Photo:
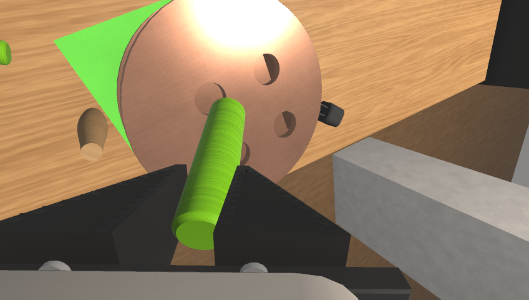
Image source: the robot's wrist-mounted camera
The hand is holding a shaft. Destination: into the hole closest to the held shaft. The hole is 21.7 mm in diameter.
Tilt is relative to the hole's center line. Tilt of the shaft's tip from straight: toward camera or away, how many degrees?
Away, 19°
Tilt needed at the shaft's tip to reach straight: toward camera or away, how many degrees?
Toward, 19°
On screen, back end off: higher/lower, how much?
Lower, 29°
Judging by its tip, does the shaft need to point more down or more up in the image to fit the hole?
down
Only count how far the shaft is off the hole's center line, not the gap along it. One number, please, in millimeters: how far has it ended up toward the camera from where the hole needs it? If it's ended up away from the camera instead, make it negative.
+3 mm
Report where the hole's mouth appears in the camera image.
(211, 99)
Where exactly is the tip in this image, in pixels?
(228, 112)
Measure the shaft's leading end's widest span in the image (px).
28 px
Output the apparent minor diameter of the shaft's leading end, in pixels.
24 px
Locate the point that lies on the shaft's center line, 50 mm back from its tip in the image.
(213, 177)
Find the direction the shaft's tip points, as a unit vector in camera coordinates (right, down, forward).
[0.00, -0.61, 0.79]
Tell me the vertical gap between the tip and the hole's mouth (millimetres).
37 mm
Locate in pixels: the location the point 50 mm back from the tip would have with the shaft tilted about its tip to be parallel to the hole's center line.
(280, 137)
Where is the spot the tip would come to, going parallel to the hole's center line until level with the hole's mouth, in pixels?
(205, 101)
